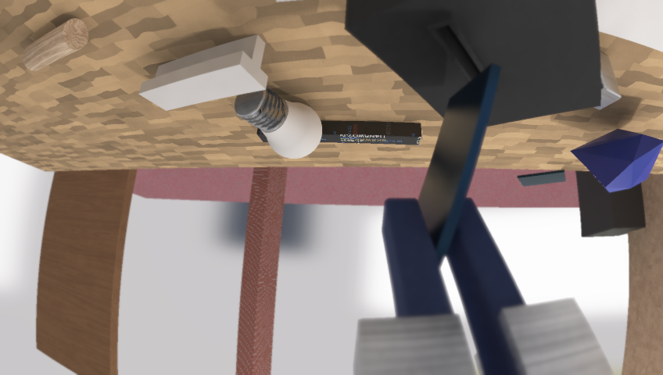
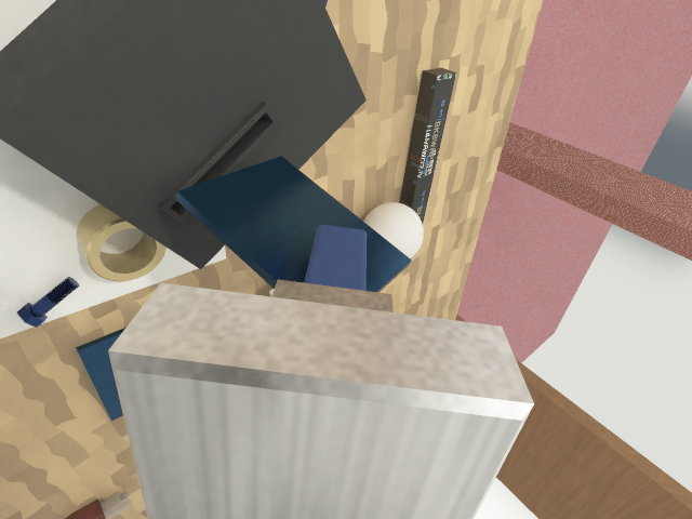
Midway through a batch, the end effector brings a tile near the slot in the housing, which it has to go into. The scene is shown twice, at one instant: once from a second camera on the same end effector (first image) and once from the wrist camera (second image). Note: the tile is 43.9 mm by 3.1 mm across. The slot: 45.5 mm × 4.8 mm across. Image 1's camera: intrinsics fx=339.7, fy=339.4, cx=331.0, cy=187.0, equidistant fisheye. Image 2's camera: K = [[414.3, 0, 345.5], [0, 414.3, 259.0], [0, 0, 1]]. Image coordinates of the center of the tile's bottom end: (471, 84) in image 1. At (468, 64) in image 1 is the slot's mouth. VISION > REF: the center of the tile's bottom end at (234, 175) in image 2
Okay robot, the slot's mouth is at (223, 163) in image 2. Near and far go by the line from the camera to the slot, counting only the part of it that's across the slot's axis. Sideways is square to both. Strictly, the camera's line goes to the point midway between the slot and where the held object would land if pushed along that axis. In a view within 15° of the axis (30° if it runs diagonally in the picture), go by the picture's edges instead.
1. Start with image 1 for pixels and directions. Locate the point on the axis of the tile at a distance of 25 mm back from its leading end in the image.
(452, 153)
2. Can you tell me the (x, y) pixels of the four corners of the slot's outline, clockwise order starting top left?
(434, 29), (448, 24), (492, 92), (482, 94)
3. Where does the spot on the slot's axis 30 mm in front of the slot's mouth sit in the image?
(477, 142)
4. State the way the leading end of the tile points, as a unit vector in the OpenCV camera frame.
[0.32, -0.95, -0.03]
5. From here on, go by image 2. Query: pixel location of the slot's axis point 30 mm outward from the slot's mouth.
(268, 202)
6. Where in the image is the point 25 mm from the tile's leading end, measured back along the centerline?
(288, 221)
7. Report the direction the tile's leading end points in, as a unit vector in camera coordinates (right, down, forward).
[-0.74, -0.62, 0.24]
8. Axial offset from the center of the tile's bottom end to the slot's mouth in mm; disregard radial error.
9 mm
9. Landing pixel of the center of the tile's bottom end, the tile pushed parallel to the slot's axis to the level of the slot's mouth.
(221, 164)
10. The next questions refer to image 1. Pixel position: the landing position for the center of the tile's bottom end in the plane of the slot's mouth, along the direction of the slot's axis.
(468, 63)
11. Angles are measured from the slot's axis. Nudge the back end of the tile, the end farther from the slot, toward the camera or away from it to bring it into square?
Toward the camera
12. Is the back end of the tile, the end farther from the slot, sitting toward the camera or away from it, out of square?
Away from it
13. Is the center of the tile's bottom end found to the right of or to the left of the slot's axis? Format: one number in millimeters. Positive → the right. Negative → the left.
0
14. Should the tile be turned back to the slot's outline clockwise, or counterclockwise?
counterclockwise
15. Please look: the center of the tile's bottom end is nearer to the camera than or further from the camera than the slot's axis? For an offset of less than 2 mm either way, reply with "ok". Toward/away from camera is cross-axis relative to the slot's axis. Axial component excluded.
ok
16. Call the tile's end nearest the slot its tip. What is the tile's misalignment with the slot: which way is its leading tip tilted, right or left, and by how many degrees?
Right, 20 degrees
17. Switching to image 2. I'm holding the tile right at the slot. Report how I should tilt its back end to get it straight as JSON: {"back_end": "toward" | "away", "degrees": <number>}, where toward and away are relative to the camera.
{"back_end": "toward", "degrees": 22}
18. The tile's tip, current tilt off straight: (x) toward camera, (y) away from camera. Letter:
x
